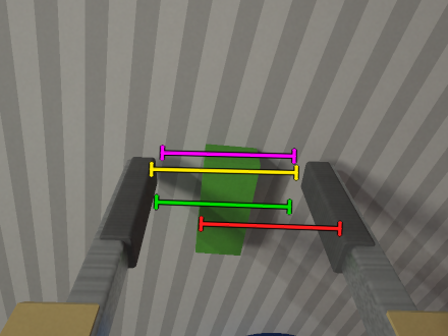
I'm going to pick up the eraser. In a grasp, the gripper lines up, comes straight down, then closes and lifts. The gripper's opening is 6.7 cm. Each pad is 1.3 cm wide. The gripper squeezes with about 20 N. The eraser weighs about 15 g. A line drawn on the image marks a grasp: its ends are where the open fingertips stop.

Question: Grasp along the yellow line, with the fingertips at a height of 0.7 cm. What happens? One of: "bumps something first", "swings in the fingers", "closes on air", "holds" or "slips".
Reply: holds
